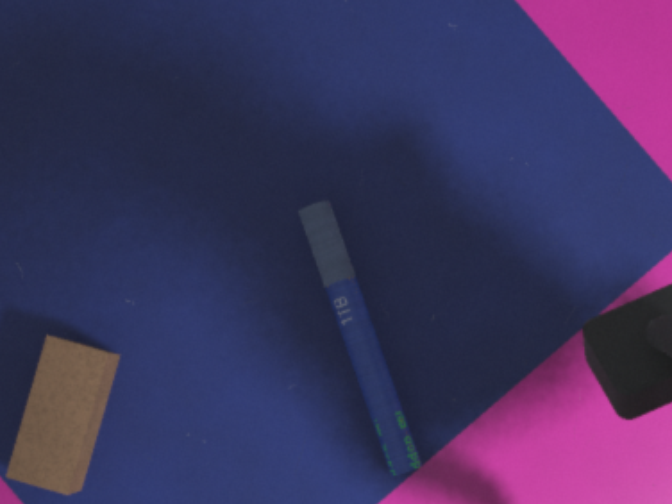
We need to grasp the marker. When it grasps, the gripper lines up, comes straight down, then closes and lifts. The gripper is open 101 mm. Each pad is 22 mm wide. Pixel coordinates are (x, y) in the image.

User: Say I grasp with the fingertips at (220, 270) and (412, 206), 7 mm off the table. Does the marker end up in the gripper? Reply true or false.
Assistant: true
